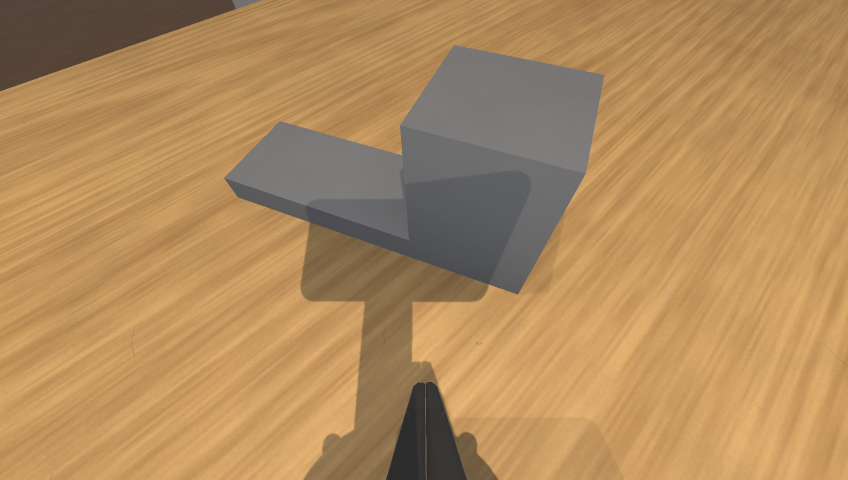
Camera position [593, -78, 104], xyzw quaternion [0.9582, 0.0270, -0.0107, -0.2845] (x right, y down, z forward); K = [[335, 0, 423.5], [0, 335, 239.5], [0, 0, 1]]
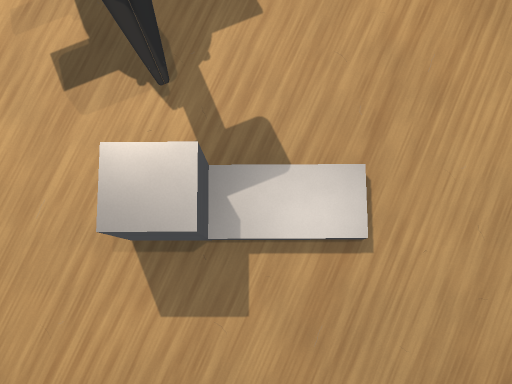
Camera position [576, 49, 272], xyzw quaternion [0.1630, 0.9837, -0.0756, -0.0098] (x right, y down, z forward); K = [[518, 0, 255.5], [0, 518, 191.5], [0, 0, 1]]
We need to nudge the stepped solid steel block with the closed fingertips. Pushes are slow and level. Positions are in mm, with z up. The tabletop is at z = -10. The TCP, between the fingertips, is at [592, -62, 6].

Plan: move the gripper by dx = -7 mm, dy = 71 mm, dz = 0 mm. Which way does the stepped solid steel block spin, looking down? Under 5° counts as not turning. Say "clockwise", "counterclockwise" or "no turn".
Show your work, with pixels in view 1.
The push goes from [425, 387] to [417, 189].
In view 1, it goes mostly up.
The center of mass is at [439, 182]. Projected to the push's height, it's at [438, 198].
The push's line passes left of the center of mass.
Pushing up, left of the center of mass, turns it clockwise.
Answer: clockwise

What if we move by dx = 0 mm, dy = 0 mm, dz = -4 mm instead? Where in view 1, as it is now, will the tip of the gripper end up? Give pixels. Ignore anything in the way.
[425, 389]
